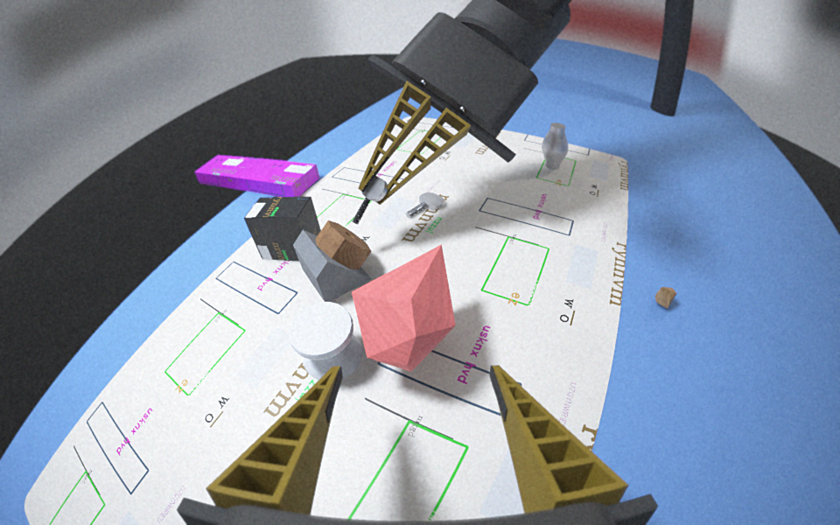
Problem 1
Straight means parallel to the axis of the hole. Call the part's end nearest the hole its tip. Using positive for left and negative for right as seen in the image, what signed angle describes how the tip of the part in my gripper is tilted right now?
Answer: -6°
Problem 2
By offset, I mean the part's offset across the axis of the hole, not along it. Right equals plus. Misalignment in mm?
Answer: -2 mm
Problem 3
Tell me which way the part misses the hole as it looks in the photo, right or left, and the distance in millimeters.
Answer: Left, 2 millimeters
